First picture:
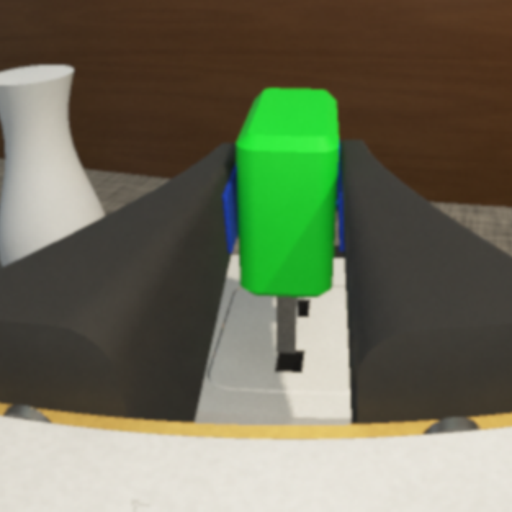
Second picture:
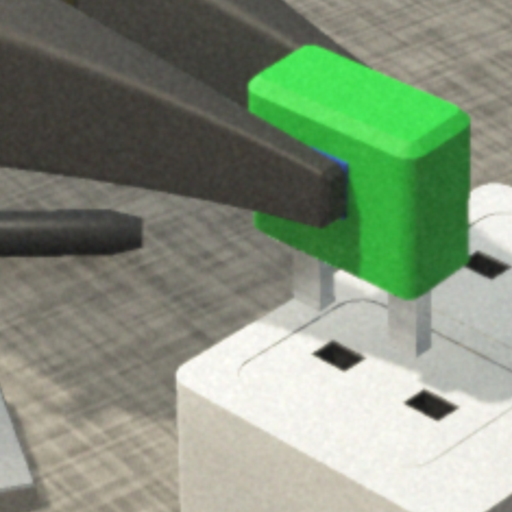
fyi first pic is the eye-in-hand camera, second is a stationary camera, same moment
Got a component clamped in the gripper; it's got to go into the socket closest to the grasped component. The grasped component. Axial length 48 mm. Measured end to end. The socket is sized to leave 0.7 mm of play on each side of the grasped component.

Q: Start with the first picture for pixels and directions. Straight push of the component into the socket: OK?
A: No. Twist the component 2.0° clockwise, as seen from its upper end. Shift the component 0.9 mm right and 5.8 mm to the far side. Then slide it straight in.
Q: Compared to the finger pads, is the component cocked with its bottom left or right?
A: left
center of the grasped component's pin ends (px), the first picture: (289, 316)
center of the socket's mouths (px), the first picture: (294, 332)
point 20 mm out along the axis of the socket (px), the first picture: (292, 261)
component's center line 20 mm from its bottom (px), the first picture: (290, 238)
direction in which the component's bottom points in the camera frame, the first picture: [-0.02, 0.96, 0.28]
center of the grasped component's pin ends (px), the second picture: (361, 325)
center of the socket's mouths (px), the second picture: (384, 380)
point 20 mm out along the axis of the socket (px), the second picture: (386, 286)
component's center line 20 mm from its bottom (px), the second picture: (360, 231)
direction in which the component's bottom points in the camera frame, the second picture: [0.04, 0.79, 0.61]
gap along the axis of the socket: 8.9 mm
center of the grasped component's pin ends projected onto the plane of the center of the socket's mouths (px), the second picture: (361, 366)
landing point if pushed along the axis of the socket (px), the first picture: (290, 347)
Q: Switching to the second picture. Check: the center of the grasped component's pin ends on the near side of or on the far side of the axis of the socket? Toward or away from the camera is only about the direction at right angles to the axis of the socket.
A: far side
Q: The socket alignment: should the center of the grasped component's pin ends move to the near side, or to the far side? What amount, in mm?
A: 4.2 mm to the near side
